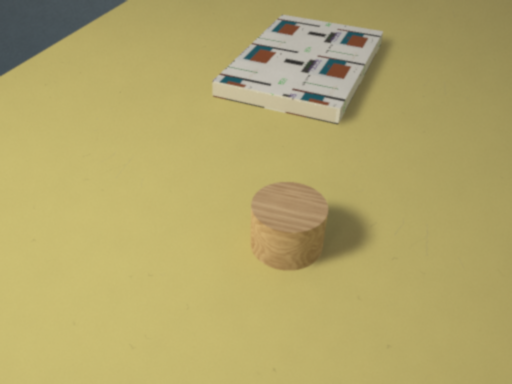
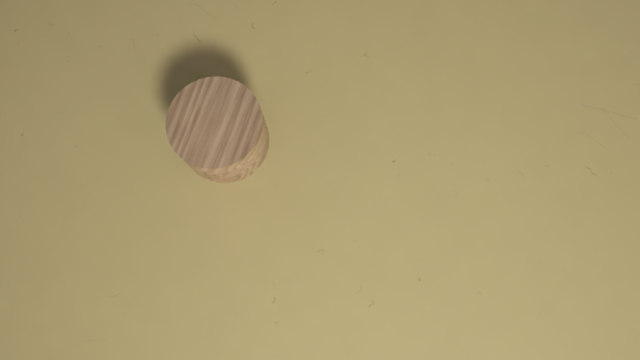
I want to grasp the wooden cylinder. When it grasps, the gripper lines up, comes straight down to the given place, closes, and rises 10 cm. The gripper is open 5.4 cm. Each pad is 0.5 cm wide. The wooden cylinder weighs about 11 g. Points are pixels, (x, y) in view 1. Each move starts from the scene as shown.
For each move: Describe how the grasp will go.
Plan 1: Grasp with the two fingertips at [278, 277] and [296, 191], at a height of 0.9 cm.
It's held firmly, and lifts cleanly.
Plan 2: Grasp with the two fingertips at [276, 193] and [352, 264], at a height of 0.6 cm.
It's held firmly, and lifts cleanly.
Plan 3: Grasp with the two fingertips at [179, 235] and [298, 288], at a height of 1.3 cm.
The fingers miss it, and close on air.
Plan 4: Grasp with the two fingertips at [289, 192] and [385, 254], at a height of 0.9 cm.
A finger catches its edge, and pushes it aside.
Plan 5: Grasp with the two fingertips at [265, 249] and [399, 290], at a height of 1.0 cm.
A finger hits the wooden cylinder on the way in.
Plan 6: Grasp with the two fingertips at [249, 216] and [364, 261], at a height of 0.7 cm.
It's held firmly, and lifts cleanly.
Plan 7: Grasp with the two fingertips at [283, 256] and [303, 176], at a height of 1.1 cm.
It's held firmly, and lifts cleanly.
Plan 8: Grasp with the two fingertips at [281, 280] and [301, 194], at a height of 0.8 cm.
It's held firmly, and lifts cleanly.
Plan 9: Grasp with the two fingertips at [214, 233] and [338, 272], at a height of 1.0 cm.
It slips out as the fingers close.
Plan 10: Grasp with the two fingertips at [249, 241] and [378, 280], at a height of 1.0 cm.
A finger hits the wooden cylinder on the way in.
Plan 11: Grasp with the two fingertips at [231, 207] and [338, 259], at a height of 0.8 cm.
It's held firmly, and lifts cleanly.
